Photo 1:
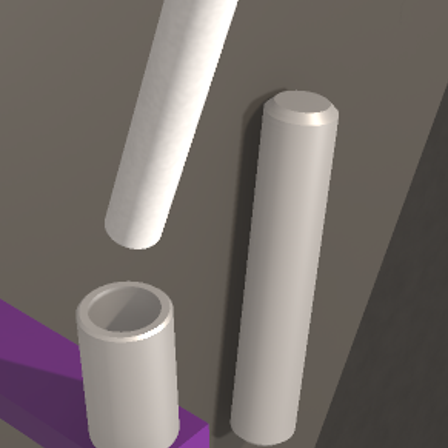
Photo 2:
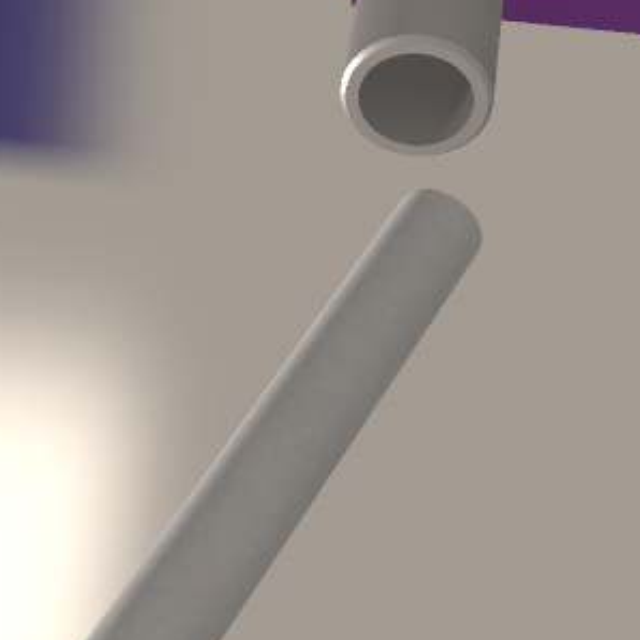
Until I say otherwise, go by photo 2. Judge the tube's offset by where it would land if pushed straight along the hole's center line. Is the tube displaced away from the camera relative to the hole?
Yes
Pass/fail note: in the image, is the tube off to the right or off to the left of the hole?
Off to the right
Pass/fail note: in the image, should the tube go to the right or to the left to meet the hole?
To the left
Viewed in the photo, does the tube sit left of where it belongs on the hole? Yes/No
No
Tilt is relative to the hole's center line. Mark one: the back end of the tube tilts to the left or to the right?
left
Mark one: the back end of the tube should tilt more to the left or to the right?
right
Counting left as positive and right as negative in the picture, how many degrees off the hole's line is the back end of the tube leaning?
20°
